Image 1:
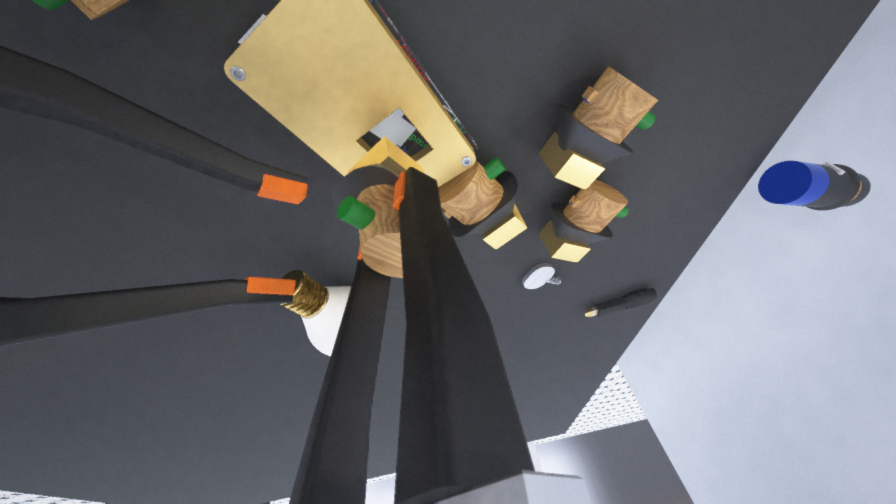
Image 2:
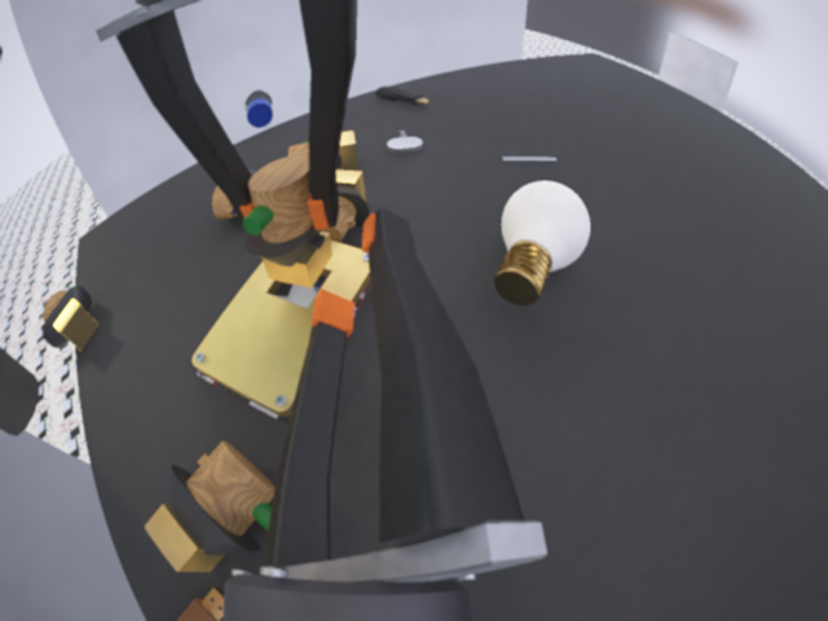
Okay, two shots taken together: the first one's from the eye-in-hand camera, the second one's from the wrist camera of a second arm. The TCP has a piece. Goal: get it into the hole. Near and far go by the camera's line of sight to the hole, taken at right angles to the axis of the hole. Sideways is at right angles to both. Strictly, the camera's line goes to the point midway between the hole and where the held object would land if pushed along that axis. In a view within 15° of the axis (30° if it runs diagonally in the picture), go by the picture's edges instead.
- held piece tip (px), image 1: [385, 167]
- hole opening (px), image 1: [395, 145]
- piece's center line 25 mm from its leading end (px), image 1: [391, 201]
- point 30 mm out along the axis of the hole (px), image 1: [396, 180]
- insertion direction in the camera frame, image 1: [-0.12, -0.76, 0.64]
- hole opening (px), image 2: [298, 281]
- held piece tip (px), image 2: [301, 268]
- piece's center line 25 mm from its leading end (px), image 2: [292, 230]
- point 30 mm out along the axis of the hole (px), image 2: [287, 244]
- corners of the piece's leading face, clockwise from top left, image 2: [292, 250], [331, 257], [311, 288], [270, 279]
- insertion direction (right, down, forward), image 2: [-0.04, 0.57, 0.82]
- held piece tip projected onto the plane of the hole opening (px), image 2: [306, 285]
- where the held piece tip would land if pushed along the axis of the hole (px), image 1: [386, 150]
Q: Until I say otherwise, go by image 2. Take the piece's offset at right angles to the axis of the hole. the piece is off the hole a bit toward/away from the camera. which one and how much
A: toward, 4.9 mm
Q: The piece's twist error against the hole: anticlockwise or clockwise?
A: The twist error is anticlockwise.
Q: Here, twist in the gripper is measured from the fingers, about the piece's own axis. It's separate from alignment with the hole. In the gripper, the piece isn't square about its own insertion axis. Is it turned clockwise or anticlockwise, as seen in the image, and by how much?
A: clockwise, 16°
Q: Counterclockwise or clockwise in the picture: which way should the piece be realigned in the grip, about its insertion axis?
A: counterclockwise
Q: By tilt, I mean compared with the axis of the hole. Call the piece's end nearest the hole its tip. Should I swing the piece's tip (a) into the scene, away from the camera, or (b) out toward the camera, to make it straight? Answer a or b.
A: a
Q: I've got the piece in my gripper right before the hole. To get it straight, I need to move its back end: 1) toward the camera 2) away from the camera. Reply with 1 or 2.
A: 1
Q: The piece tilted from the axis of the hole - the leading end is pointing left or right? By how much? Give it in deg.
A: 2° left
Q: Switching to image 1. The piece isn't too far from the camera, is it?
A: Yes, it is.
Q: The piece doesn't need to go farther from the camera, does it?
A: No, it doesn't.
